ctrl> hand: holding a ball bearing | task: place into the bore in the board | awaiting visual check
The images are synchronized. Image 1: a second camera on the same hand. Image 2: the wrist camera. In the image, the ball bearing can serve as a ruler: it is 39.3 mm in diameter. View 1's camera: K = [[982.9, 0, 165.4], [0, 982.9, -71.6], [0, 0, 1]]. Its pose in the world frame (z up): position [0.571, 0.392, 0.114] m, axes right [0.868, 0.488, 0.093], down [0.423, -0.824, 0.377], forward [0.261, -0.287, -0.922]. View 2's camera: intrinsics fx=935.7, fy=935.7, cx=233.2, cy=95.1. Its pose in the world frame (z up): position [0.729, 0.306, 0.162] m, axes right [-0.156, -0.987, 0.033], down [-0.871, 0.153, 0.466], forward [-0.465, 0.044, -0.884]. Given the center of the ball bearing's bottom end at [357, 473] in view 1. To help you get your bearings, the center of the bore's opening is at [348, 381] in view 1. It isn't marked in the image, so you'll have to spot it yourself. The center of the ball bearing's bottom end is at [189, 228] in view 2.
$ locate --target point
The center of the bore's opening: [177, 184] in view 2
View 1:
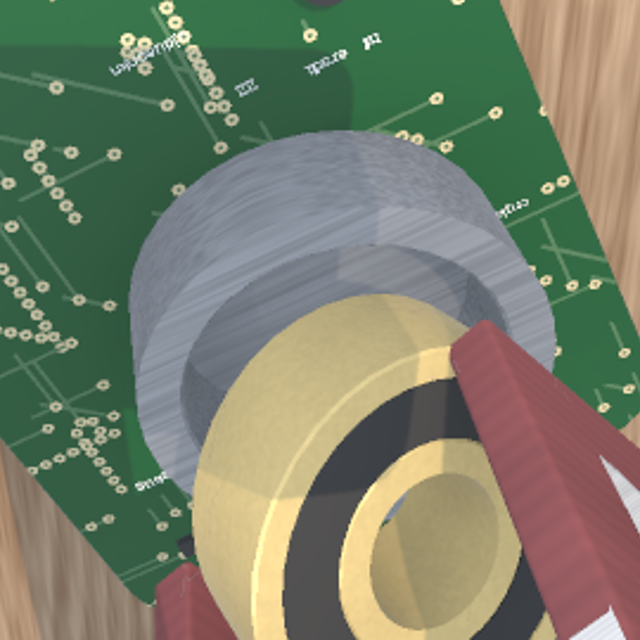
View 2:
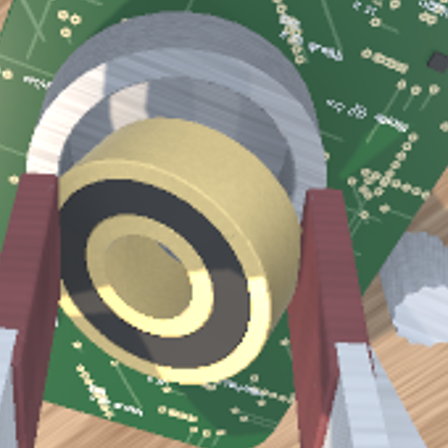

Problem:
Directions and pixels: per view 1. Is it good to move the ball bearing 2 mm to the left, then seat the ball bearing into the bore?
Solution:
No. That move goes the wrong way. Tilt the ball bearing's rear end 21° to the left and 15° further from the camera, pivoting on its leading end. Shift the ball bearing 2 mm to the right. Then slide it straight in.
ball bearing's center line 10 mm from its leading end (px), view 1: [412, 527]
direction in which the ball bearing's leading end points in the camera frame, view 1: [-0.36, -0.02, 0.93]
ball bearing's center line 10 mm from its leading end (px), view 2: [159, 263]
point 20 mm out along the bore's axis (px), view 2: [174, 257]
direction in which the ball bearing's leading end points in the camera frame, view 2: [0.41, -0.41, 0.82]
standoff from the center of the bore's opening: 11 mm
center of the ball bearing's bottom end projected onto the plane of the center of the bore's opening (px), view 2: [189, 188]
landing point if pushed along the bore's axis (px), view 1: [331, 389]
